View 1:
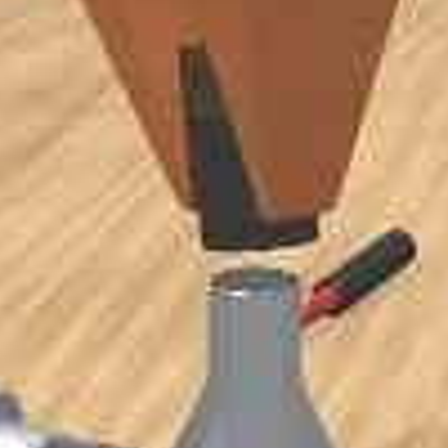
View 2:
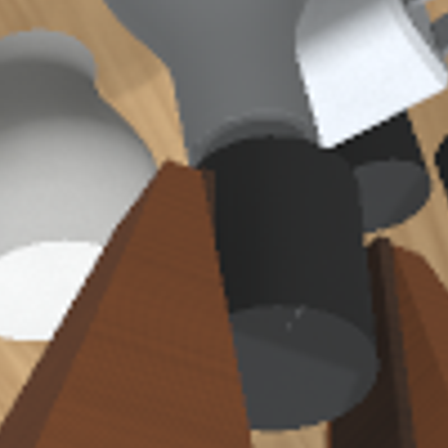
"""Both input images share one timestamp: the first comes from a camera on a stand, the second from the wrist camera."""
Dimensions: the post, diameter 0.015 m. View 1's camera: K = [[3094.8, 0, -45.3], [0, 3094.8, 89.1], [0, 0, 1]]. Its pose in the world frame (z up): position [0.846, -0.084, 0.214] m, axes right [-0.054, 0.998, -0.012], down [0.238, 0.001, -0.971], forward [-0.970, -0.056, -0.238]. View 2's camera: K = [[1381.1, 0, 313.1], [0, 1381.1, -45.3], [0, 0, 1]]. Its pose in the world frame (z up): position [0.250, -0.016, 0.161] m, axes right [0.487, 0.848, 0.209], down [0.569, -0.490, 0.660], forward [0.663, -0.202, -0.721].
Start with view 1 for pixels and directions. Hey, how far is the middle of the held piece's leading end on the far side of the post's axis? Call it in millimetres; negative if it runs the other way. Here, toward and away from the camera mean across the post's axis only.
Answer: +0.1
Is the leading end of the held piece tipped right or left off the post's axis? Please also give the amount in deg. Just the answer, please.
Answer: 6° right
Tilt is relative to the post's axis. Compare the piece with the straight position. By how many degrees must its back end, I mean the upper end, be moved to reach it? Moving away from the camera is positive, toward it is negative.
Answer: -9°
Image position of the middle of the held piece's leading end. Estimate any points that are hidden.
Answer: [260, 243]
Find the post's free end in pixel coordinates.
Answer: [255, 279]
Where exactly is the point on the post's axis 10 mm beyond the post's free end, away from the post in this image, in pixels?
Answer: [256, 220]
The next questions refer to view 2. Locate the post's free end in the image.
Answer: [255, 157]
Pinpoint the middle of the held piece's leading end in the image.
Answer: [271, 197]
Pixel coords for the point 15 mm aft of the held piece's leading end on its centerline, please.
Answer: [274, 309]
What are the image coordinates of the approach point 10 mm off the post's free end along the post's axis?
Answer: [272, 229]
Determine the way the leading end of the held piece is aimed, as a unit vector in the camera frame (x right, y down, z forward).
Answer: [-0.05, -0.60, 0.80]
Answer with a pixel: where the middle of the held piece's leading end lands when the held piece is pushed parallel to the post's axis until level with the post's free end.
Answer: [260, 154]
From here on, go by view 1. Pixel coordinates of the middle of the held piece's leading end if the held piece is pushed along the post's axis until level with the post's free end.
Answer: [260, 279]
